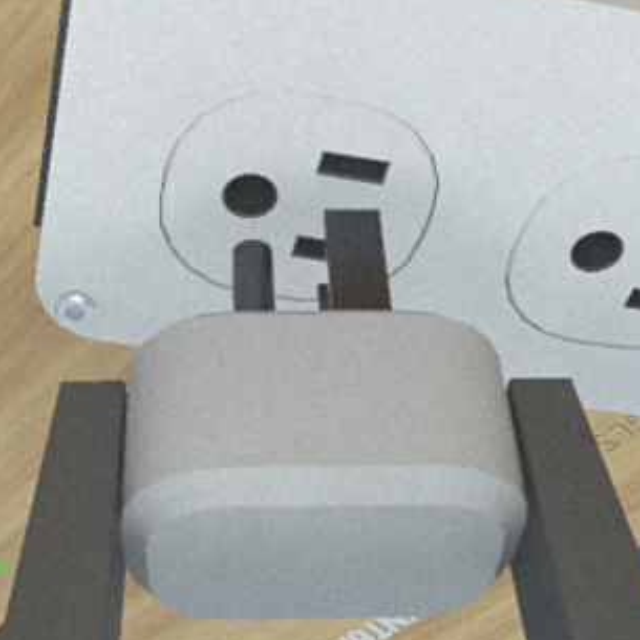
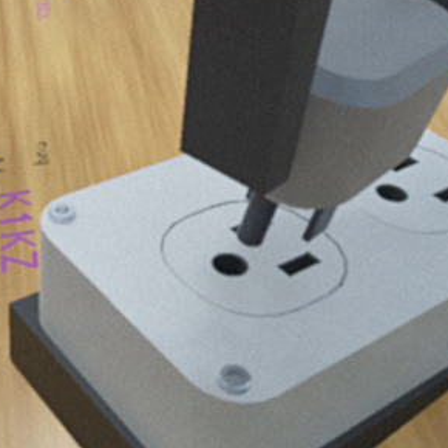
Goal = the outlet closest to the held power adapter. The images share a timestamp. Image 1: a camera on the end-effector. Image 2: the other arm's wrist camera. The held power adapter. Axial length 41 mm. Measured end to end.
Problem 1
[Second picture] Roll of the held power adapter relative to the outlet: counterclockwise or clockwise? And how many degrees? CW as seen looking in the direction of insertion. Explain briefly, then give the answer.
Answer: Across its leading end, its midline runs from (237, 203) to (300, 249)
Matched to the outlet, that would run from (242, 200) to (295, 252)
So it's rolled about 11° counterclockwise
Final answer: counterclockwise, 11 degrees

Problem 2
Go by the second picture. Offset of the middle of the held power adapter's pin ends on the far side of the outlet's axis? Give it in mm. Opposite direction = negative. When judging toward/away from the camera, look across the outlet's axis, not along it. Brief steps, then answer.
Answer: The second picture: leading end at (268, 225), outlet at (254, 253)
The first picture: leading end at (302, 249), outlet at (297, 203)
Let g be the gap along the axis, d the offset away from the second picture's camera, and s the offset to the right in the second picture
s ≈ 1.4 mm
In the second picture it looks 5.3 mm out along the axis: 0.79 g + 0.61 d = 5.3
In the first picture it looks 0.2 mm across the axis (right is positive): 0.93 d + 0.38 s = 0.2
Solving: g = 7.0 mm, d = -0.4 mm
Final answer: -0.4

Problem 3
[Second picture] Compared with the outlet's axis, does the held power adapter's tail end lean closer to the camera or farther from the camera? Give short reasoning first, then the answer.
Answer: If it were straight, the held power adapter would be seen about 55° from end-on
It's seen about 51° from end-on
Its tail end leans 55 - 51 = 4° closer to the camera, so its leading end points farther from the camera
Final answer: closer

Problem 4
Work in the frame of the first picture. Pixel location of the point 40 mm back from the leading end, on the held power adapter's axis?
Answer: (323, 560)

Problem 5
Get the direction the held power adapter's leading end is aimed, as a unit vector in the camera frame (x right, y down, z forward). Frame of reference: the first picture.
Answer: [-0.03, -0.76, 0.65]

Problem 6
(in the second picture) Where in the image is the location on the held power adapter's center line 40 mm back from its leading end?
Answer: (355, 21)

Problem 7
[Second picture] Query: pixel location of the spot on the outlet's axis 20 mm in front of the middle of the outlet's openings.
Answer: (275, 159)

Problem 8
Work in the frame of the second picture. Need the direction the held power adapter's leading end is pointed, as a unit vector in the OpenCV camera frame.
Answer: [-0.19, 0.70, 0.69]

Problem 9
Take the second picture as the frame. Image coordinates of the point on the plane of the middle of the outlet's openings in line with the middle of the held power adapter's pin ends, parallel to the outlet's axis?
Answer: (261, 256)

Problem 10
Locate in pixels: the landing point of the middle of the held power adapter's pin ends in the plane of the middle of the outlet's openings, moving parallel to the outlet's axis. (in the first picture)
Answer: (300, 213)

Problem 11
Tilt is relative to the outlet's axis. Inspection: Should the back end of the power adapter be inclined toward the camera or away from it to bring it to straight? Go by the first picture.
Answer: The back end should be inclined 9° toward the camera.

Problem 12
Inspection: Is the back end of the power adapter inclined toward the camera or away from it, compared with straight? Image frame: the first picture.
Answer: The back end is inclined 9° away from the camera.
